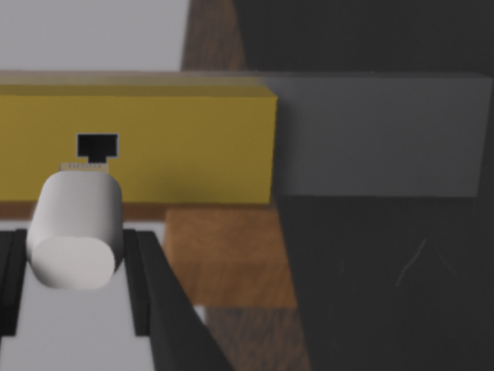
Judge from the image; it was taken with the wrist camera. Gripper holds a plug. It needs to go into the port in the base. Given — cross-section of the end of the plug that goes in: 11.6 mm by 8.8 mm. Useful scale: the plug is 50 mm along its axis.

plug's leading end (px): (84, 175)
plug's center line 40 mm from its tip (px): (75, 240)
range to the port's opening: 20.9 cm
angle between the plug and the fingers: 4°
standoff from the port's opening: 43 mm
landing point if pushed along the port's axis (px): (87, 127)

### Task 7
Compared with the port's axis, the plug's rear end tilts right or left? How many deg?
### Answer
left, 1°

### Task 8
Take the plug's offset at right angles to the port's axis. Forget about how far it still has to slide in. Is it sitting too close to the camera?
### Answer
Yes

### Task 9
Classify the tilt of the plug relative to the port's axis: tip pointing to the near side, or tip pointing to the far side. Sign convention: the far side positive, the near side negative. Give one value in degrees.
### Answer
2

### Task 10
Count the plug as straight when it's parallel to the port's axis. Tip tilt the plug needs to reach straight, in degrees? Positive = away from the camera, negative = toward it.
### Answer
-2°
